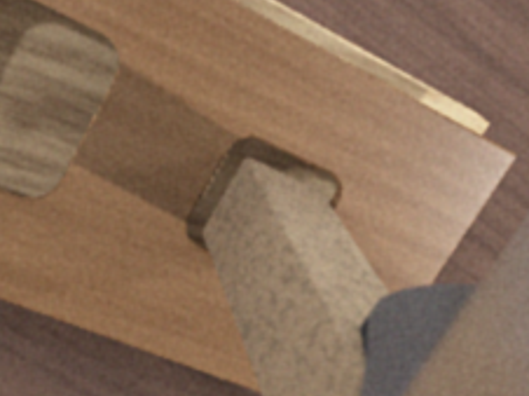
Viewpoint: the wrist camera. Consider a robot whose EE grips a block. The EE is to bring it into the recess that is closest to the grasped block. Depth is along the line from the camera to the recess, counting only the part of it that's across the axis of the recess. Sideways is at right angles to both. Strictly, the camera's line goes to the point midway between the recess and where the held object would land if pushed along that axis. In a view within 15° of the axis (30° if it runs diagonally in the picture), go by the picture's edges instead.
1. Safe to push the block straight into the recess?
Yes. It's lined up and straight, so push it straight in.
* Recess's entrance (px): (263, 211)
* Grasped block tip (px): (262, 212)
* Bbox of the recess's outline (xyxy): [178, 131, 346, 284]
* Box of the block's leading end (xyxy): [200, 155, 323, 266]
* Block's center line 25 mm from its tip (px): (298, 282)
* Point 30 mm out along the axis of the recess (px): (306, 295)
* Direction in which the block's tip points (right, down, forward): [-0.24, -0.43, 0.87]
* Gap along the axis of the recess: 1.1 mm
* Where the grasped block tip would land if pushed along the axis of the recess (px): (261, 210)
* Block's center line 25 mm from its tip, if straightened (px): (297, 281)
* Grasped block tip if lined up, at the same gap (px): (264, 213)
